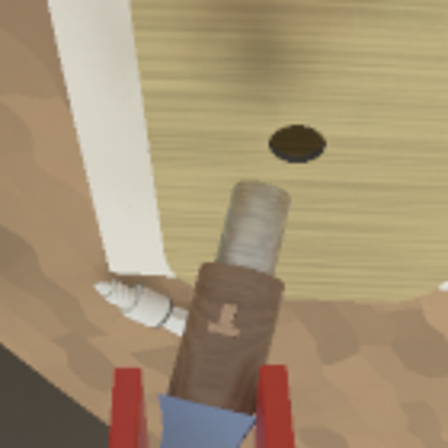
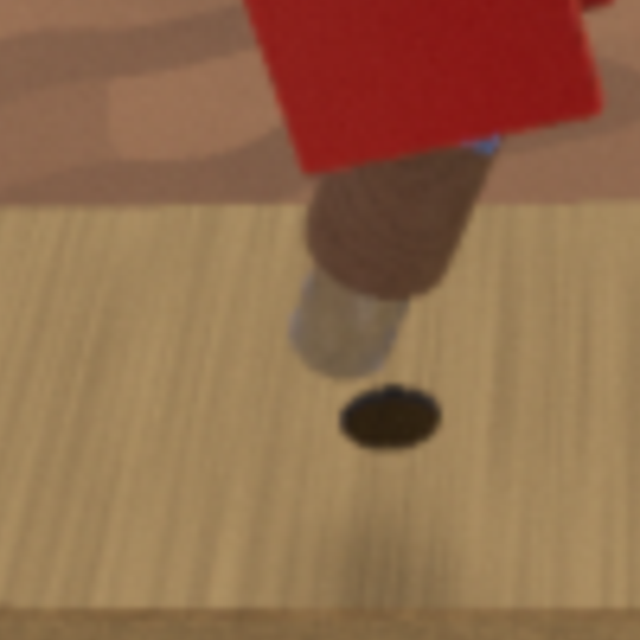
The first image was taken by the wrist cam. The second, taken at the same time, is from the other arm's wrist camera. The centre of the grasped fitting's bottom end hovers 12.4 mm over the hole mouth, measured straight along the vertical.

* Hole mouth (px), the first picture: [297, 144]
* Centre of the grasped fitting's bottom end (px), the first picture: [262, 191]
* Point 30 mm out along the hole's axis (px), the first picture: [291, 309]
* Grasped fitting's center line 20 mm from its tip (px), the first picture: [230, 323]
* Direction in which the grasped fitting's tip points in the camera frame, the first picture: [0.25, -0.91, 0.33]
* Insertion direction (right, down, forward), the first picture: [0.10, -0.76, 0.64]
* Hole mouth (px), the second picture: [390, 417]
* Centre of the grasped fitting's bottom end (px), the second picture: [338, 341]
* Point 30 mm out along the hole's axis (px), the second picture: [367, 134]
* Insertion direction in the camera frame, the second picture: [0.05, 0.82, 0.57]
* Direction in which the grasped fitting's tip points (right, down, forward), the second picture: [-0.27, 0.66, 0.70]
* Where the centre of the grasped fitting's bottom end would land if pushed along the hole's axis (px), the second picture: [348, 454]
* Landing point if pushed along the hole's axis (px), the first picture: [266, 129]
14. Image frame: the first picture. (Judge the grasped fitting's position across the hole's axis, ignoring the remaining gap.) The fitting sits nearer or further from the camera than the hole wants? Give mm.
Nearer, 3.3 mm.
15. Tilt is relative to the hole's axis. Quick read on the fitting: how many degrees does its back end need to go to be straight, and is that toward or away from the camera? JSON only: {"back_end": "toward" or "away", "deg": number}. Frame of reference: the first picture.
{"back_end": "toward", "deg": 20}
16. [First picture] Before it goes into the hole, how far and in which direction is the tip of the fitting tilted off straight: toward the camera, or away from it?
20° toward the camera
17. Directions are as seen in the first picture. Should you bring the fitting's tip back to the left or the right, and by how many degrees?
The left, 10°
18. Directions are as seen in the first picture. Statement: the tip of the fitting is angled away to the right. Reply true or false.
true
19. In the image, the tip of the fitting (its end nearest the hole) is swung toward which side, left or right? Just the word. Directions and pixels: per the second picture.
left
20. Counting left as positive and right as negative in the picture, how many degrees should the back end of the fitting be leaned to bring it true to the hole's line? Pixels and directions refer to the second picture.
18°
